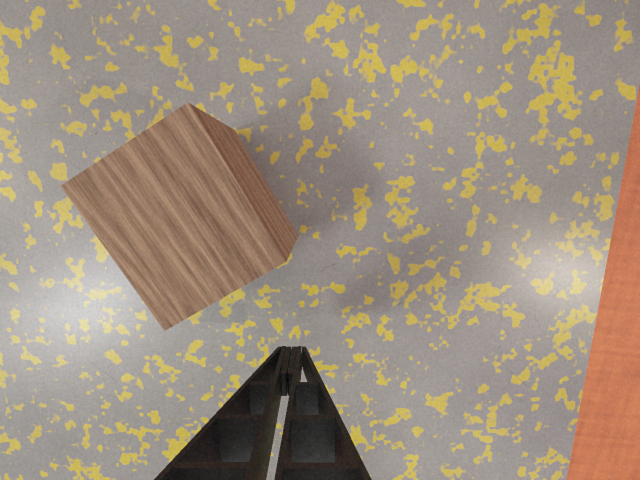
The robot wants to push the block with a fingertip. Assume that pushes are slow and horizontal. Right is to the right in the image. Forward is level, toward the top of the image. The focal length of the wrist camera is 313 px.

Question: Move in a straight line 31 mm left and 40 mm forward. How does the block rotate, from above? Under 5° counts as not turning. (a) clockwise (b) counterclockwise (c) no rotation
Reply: a

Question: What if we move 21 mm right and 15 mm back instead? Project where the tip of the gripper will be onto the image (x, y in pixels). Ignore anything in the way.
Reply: (341, 389)
